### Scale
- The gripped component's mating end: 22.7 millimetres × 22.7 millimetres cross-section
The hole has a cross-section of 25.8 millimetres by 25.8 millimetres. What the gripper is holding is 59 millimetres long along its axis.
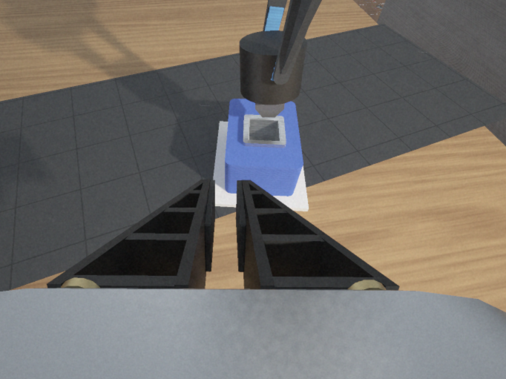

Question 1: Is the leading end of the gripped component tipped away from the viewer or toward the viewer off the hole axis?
toward
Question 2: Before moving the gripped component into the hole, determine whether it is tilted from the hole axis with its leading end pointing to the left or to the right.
right
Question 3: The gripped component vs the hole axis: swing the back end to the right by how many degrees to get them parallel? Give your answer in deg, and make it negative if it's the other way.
5
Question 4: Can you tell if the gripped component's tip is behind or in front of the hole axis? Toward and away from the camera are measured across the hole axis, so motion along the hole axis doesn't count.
behind
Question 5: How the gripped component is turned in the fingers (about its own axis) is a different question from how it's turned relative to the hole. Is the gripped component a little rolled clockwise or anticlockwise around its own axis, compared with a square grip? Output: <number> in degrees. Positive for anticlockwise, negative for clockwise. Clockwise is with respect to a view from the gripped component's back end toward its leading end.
-9
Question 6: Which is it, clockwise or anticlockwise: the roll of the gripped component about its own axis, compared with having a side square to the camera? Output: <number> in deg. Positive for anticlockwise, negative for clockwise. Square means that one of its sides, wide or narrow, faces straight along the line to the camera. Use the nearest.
3
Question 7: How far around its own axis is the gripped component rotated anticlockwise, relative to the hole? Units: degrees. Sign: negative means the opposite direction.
-1
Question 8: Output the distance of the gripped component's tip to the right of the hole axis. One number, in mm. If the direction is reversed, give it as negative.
1.7
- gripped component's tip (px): (268, 113)
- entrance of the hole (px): (264, 128)
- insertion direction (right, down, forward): [-0.01, 0.61, 0.79]
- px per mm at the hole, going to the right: 1.1
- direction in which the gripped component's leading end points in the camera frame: [0.05, 0.69, 0.72]
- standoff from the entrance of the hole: 14.1 mm
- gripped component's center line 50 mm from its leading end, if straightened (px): (277, 58)
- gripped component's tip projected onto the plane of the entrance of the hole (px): (266, 126)
